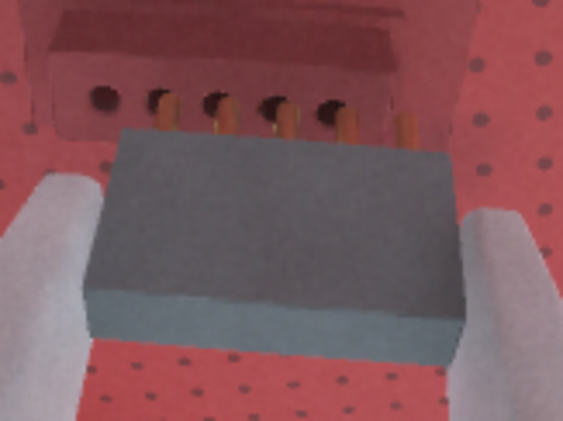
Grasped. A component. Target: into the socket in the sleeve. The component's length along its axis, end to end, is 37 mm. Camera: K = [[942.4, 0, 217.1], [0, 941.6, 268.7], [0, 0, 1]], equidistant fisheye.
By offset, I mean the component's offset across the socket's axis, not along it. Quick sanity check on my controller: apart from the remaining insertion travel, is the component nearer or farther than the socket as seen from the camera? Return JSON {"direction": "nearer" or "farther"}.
{"direction": "nearer"}
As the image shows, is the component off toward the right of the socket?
Yes
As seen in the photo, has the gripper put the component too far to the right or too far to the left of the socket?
It has put it too far to the right.
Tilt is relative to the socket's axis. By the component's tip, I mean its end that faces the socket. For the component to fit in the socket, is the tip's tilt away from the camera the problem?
No
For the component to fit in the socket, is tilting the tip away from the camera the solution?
Yes
